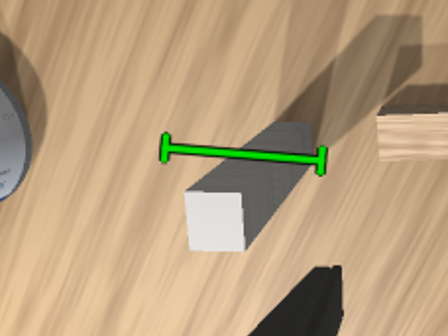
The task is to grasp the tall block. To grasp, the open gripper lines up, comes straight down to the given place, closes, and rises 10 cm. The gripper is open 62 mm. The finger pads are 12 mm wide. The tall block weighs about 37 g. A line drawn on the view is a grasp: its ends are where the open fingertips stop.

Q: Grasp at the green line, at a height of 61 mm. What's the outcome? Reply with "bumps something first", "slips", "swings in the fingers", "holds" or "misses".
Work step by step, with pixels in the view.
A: Open fingertips: [165, 147] and [321, 160]
Way in: clear.
The fingers overlap it by 39 mm from their tips.
Width at the pads: 19 mm
Once gripped, the pads press on it head-on.
Weight: about 37 g
Center of mass: [262, 174], 10 mm horizontally from the middle of where it's gripped
The pads can hold that.
Answer: holds
